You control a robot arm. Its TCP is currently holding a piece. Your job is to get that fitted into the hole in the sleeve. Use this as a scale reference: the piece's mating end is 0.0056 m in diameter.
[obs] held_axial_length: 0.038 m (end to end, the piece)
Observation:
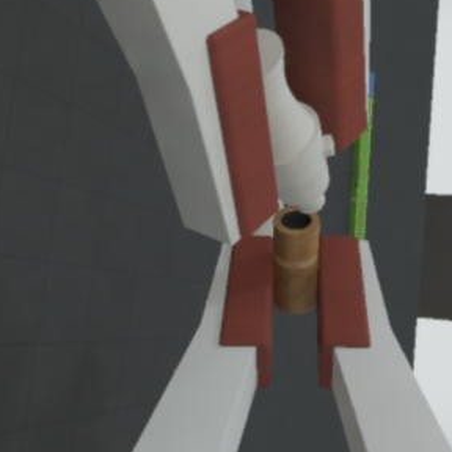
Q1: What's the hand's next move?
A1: Swing the piece's tail end 17° to the right and 17° away from the viewer, pivoting on its tip. Move the piece 2.9 mm to the left and 1.8 mm away from the viewer. Then slide it straight in.
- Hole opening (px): [296, 219]
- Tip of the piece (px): [310, 202]
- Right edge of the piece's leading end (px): [325, 199]
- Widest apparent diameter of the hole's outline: 31 px
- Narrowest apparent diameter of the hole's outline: 19 px
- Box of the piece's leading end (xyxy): [296, 190, 325, 214]
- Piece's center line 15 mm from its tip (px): [287, 153]
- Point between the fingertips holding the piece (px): [283, 169]
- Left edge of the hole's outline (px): [280, 219]
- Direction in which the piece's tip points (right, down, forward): [0.29, 0.56, 0.77]
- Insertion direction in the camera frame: [0.00, 0.79, 0.61]
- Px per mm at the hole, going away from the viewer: 3.1
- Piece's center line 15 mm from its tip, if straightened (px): [312, 135]
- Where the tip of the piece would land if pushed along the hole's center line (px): [310, 225]
